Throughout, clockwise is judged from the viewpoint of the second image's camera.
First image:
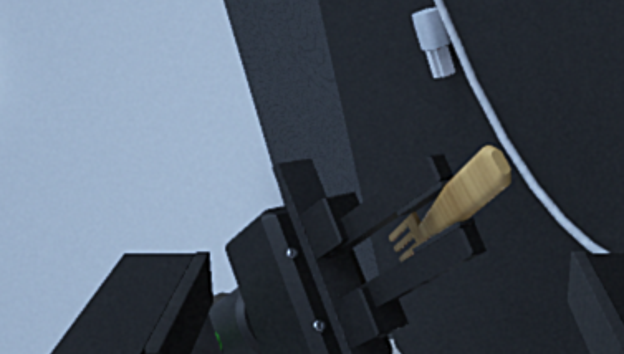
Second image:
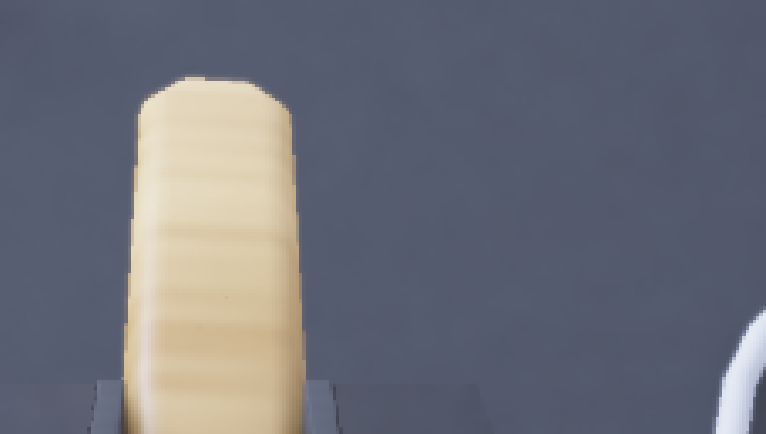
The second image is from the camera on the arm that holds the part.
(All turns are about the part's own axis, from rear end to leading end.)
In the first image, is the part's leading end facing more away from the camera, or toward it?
toward

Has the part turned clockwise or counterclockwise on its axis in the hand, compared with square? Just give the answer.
clockwise
